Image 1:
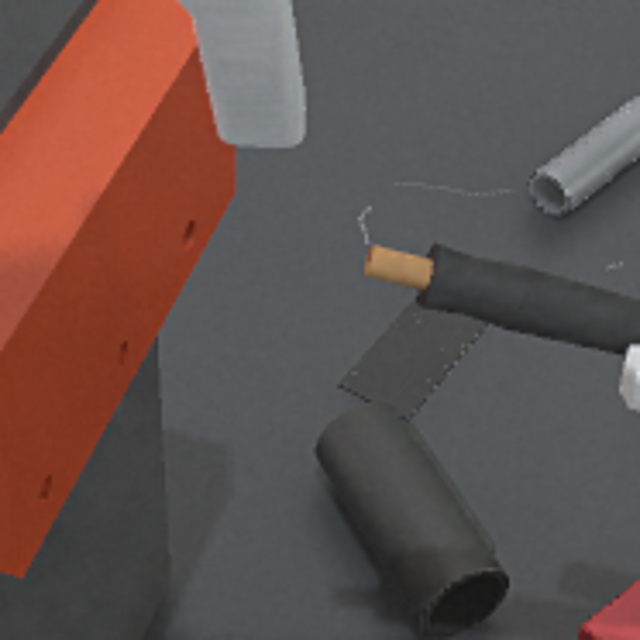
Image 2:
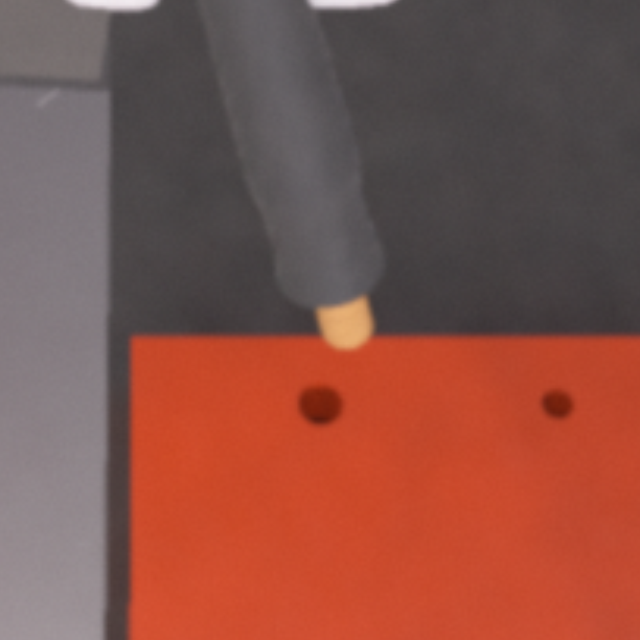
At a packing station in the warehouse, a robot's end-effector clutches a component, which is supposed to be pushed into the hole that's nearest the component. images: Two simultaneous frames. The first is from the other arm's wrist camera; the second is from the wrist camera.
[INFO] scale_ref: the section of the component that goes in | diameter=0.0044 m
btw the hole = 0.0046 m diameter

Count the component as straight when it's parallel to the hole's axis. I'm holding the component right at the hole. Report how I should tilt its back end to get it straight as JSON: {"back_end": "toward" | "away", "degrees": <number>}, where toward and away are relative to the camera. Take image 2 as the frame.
{"back_end": "toward", "degrees": 11.7}

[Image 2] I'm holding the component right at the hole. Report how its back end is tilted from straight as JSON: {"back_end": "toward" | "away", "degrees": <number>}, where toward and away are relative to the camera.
{"back_end": "away", "degrees": 11.7}

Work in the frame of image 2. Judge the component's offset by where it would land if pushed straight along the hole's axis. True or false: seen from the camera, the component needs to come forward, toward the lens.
False

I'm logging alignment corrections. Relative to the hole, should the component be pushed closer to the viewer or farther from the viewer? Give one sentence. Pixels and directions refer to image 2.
It should be pushed farther from the viewer.

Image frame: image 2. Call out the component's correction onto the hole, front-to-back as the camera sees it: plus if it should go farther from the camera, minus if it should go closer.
+4.1 mm

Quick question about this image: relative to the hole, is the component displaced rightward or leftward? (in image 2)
It's displaced rightward.

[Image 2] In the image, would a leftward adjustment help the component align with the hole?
Yes

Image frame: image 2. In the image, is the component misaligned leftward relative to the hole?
No

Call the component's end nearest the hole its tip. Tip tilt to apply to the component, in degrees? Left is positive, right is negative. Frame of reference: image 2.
+16.7°

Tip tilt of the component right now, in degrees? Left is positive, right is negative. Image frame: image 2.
-16.7°
